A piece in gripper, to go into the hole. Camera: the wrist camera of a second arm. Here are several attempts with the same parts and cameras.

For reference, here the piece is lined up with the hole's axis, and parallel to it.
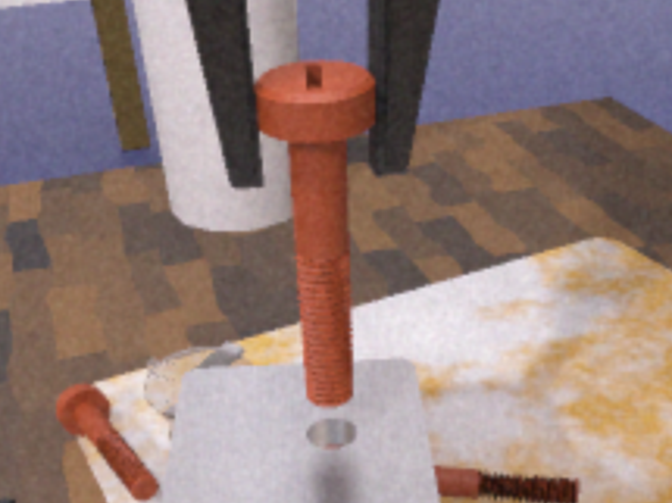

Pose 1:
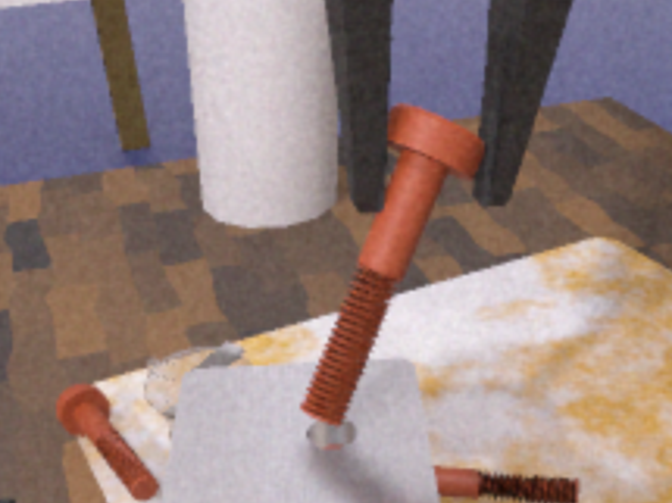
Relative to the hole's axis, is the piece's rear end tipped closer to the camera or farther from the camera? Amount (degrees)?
22.8° farther
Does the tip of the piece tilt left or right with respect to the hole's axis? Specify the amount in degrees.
25.3° left
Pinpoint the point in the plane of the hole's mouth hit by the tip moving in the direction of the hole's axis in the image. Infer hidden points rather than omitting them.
[321, 434]

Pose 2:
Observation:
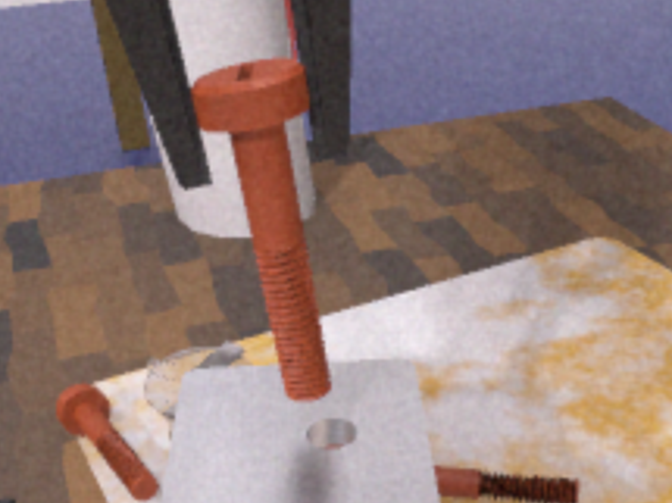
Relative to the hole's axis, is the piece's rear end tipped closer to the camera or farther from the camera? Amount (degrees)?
5.2° farther
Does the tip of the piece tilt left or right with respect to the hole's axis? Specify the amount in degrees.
6.4° right
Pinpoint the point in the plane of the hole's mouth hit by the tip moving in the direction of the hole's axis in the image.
[311, 427]

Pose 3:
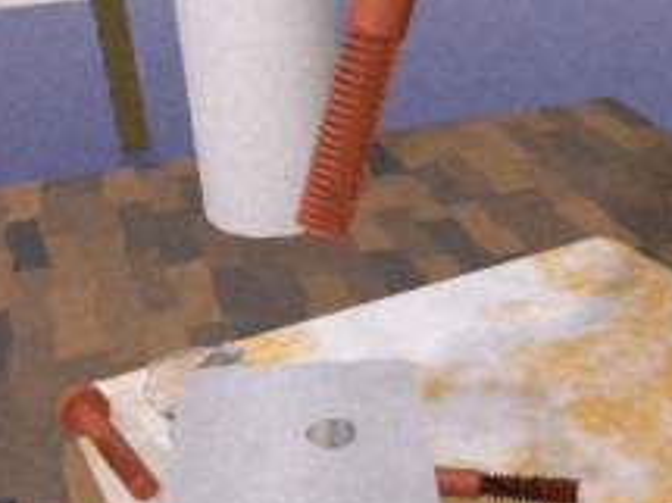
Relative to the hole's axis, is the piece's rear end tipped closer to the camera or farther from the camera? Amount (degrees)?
7.2° farther
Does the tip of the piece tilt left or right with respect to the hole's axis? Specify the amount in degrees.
18.6° left
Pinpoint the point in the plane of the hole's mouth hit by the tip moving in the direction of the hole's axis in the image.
[331, 433]

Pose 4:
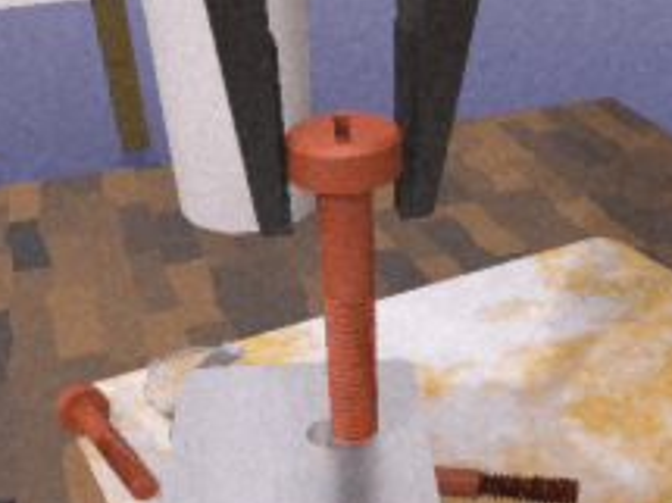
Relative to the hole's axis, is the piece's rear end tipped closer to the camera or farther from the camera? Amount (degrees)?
0.4° farther
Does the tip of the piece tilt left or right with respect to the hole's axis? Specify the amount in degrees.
0.6° right
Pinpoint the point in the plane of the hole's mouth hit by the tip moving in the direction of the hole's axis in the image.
[355, 440]

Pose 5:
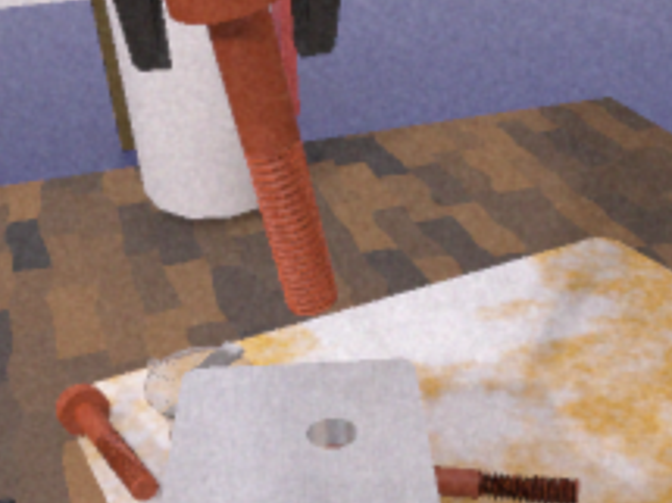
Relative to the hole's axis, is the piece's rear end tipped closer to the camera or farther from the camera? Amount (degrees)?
6.5° closer
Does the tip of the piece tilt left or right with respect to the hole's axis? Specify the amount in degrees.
9.7° right
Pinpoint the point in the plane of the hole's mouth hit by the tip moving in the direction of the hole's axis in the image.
[321, 427]

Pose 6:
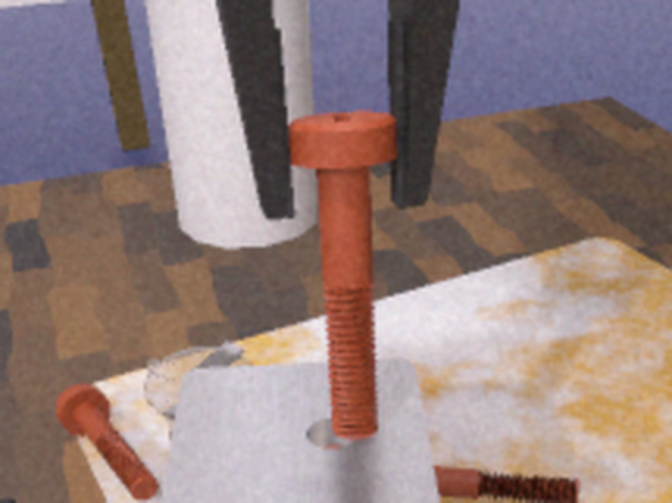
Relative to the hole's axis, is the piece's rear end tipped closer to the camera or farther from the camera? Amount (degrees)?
11.9° farther
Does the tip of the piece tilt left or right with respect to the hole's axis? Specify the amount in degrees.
0.8° right
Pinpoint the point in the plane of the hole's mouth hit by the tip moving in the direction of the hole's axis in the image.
[355, 434]

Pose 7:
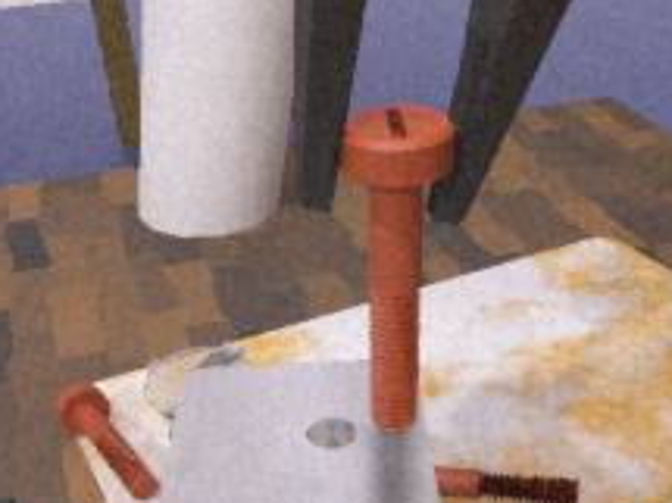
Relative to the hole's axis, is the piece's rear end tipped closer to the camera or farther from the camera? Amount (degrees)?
0.3° closer
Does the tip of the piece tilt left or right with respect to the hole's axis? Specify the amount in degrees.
0.2° right
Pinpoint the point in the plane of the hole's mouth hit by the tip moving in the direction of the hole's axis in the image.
[393, 424]
